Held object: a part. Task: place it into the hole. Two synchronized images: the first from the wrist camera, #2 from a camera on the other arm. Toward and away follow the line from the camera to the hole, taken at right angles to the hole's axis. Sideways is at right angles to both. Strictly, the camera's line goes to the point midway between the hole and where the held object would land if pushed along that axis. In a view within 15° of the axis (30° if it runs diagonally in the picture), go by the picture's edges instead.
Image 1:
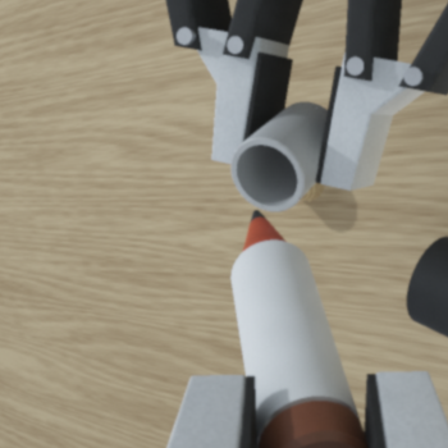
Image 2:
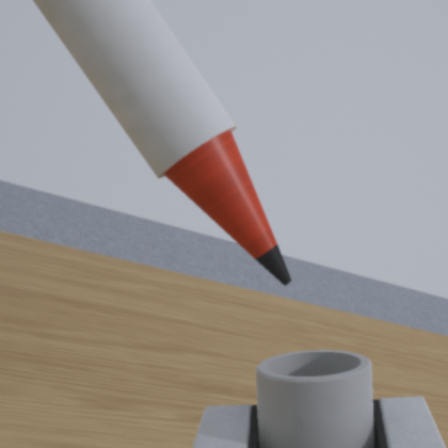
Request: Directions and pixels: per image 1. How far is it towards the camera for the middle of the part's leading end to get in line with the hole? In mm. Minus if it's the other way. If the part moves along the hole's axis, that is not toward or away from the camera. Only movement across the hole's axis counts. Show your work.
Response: Image 1: leading end at [256, 212], hole at [266, 175]
Image 2: leading end at [288, 283], hole at [313, 363]
Let g be the gap along the axis, d the offset away from image 1's camera, and s the offset downward in image 1
s ≈ 4.8 mm
In image 1 it looks 7.7 mm out along the axis: 0.58 g + 0.81 d - 0.02 s = 7.7
In image 2 it looks 14.3 mm out along the axis: 0.97 g + 0.2 d + 0.16 s = 14.3
Solving: g = 14.0 mm, d = -0.4 mm
Answer: -0.4

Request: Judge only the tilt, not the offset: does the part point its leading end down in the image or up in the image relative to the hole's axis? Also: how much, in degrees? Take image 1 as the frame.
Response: up, 23 degrees

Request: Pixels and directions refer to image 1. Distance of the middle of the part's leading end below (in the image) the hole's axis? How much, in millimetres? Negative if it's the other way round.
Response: 4.8

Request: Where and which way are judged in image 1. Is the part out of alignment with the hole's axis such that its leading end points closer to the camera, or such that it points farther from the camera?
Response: farther
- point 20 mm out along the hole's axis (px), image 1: [229, 210]
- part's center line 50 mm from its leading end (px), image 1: [285, 336]
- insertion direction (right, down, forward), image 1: [0.33, -0.40, 0.86]
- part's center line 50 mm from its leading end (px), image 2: [125, 47]
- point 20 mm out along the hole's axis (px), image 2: [309, 251]
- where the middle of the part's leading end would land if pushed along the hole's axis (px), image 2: [291, 360]
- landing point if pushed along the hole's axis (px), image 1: [281, 188]

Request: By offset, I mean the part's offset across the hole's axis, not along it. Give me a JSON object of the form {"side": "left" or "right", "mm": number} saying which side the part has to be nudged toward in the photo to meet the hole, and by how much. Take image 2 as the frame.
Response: {"side": "right", "mm": 4.0}
